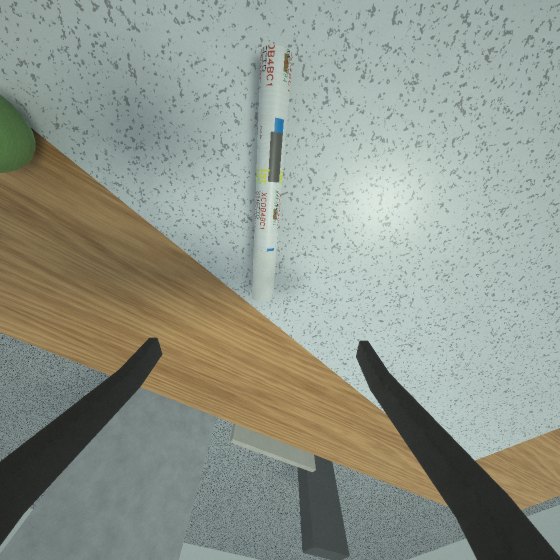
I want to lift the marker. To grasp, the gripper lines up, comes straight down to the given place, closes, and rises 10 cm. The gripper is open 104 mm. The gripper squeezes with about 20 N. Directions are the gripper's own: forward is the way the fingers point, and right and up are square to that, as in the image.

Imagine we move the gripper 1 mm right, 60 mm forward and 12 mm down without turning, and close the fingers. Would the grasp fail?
Yes.

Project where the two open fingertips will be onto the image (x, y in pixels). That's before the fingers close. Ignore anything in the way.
[202, 305] and [331, 307]

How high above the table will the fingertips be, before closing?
6 mm
